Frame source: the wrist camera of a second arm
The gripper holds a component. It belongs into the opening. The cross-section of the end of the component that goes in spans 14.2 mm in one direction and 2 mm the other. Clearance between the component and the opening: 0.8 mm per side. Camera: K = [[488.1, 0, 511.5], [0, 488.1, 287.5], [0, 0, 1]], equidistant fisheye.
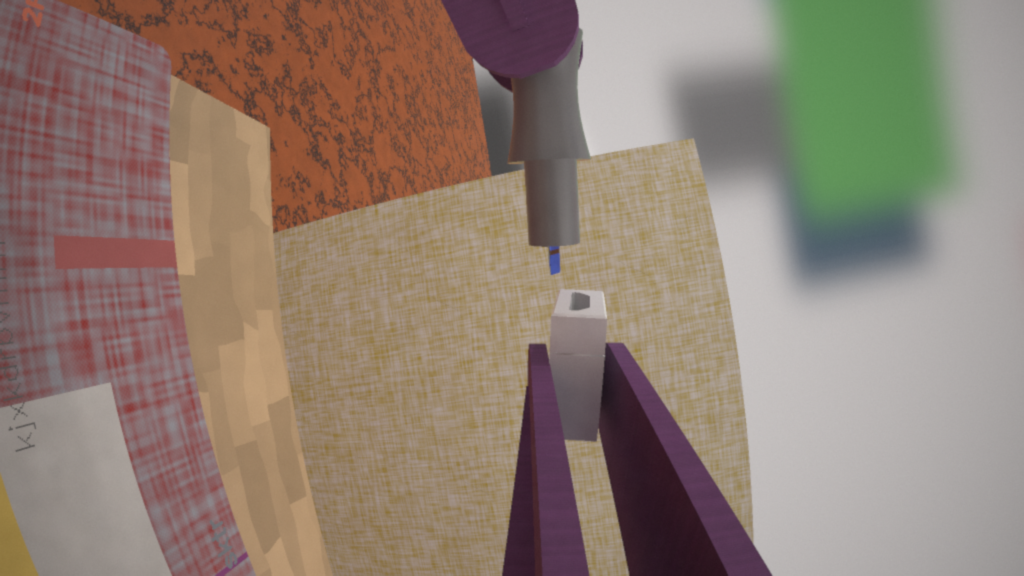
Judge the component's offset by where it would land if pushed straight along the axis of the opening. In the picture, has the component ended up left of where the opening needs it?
Yes

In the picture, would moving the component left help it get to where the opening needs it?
No

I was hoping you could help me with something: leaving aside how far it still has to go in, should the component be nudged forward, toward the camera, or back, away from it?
forward

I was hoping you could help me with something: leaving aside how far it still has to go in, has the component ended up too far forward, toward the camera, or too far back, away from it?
back

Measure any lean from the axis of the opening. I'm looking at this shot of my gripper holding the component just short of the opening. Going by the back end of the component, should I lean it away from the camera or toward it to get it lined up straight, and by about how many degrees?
Away from the camera, 2°

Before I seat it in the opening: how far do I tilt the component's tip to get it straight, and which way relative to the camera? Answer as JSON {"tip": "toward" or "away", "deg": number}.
{"tip": "toward", "deg": 2}

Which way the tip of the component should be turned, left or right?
It should be turned to the left.

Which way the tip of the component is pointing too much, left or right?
It points too much to the right.
